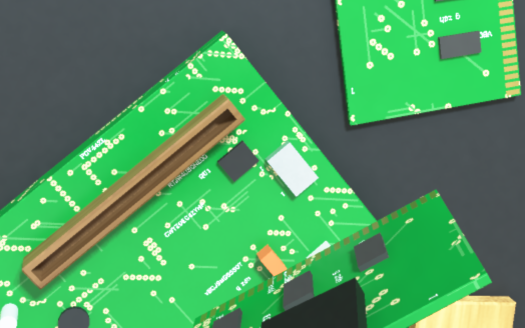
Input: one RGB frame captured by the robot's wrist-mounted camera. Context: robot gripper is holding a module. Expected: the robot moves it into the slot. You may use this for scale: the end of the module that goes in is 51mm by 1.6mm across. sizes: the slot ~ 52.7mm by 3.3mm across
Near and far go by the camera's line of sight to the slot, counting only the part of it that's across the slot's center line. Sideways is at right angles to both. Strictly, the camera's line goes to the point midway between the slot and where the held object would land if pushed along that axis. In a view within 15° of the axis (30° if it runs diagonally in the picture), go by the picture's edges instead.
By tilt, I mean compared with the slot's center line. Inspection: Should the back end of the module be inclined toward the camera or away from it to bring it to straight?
The back end should be inclined 7° away from the camera.
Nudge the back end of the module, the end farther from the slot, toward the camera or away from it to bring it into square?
Away from it
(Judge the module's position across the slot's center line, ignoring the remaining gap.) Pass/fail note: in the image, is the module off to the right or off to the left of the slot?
Off to the right
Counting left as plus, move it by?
25.8 mm
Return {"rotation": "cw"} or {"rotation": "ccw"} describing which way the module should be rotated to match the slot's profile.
{"rotation": "ccw"}
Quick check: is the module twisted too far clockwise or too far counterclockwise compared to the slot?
clockwise
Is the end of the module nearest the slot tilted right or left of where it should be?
right
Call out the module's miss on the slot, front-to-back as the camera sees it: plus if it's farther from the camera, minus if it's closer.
+17.7 mm
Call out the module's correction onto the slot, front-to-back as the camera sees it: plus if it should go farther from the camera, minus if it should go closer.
-17.7 mm
